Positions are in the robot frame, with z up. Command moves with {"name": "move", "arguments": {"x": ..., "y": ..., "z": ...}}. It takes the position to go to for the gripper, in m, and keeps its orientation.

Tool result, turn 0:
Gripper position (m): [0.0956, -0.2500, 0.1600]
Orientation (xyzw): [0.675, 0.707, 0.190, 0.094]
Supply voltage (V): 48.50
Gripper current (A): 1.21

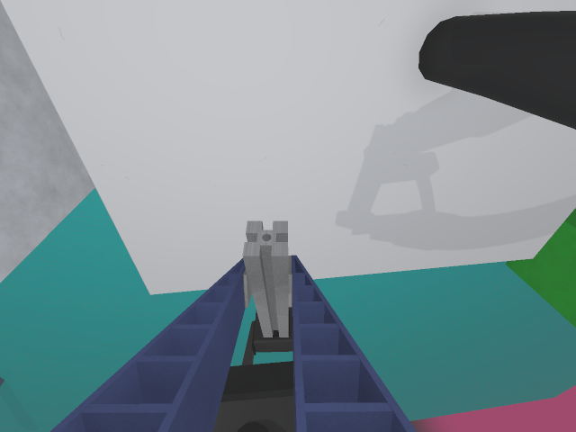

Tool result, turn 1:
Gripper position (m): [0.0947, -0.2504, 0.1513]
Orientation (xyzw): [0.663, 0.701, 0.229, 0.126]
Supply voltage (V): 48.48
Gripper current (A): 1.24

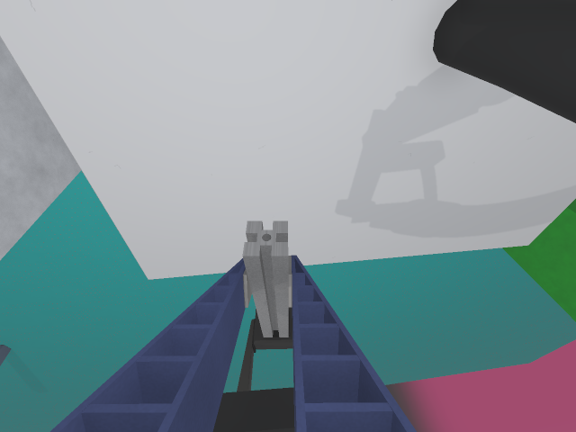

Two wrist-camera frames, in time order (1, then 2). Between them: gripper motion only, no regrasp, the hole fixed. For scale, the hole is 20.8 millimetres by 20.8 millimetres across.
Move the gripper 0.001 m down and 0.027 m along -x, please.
{"name": "move", "arguments": {"x": 0.0677, "y": -0.2504, "z": 0.1503}}
